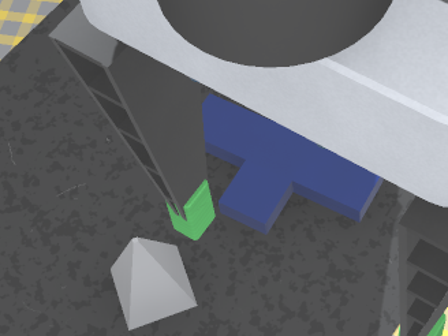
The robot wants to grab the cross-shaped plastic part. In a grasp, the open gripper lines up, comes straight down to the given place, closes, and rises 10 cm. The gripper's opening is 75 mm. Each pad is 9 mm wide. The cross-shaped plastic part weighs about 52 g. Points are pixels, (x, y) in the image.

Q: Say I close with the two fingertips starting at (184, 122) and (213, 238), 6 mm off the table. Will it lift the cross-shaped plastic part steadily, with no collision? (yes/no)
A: no
